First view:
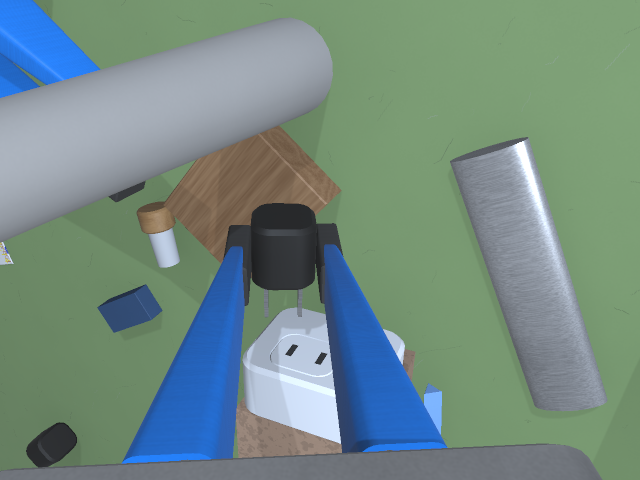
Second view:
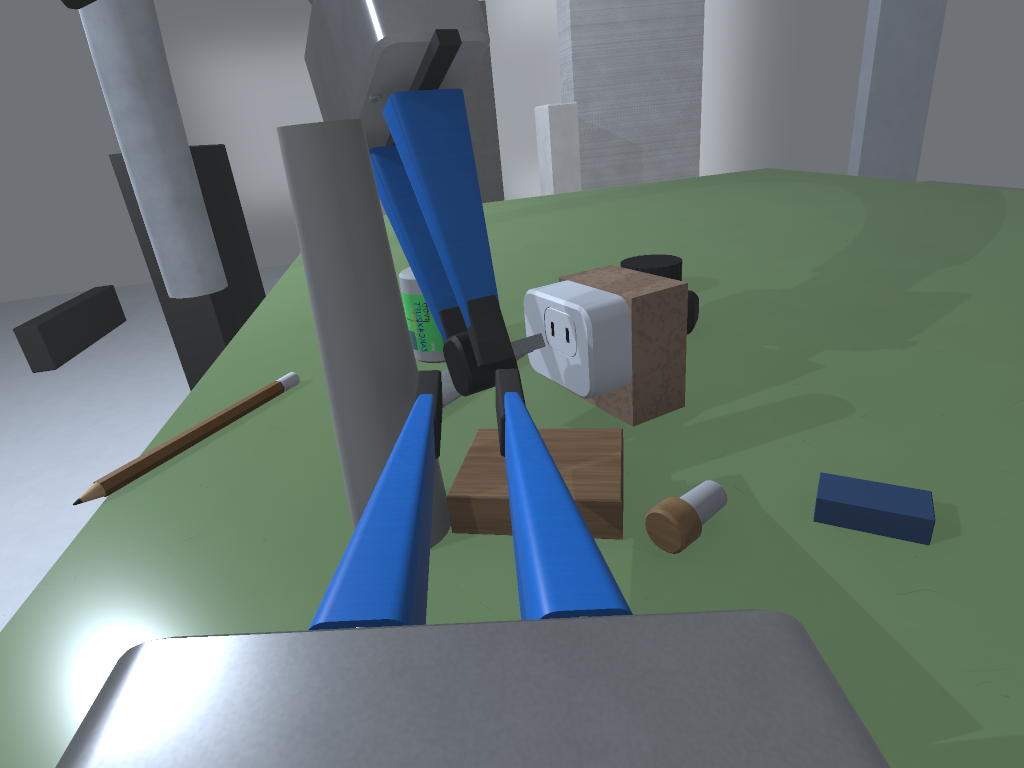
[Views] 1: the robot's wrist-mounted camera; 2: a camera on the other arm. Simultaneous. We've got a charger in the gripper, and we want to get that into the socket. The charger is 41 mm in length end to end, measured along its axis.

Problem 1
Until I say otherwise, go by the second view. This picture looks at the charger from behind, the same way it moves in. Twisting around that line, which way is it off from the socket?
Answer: Counterclockwise.
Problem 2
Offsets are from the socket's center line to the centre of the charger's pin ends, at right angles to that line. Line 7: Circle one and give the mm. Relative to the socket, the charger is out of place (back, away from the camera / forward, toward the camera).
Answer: Forward, toward the camera, 9.2 mm
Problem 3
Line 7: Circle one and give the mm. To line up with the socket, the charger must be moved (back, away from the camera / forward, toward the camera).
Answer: Back, away from the camera, 9.2 mm
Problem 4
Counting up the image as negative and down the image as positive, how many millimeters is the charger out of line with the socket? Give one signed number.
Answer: +1.7 mm
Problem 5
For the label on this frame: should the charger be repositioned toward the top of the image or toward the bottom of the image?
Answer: Top
